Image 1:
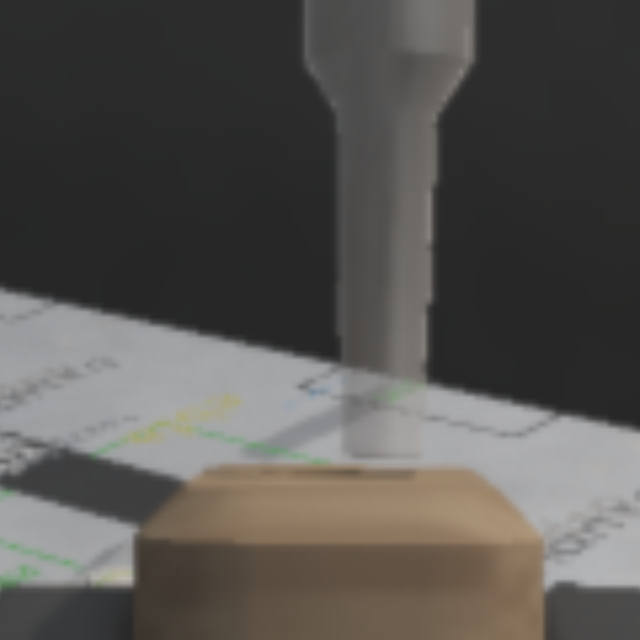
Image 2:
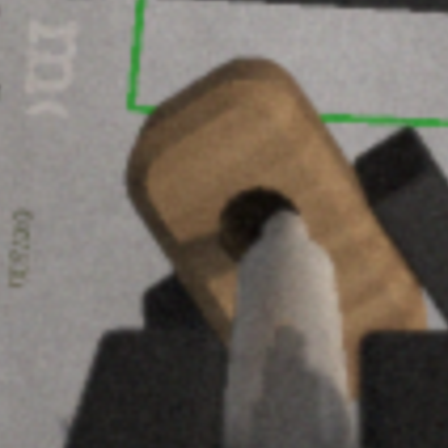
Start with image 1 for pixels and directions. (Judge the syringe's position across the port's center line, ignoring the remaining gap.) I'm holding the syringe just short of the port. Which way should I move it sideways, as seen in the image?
Left.
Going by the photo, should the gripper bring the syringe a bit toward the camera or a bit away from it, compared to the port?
A bit away from the camera, 1.5 mm.
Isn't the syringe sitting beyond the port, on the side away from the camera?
No
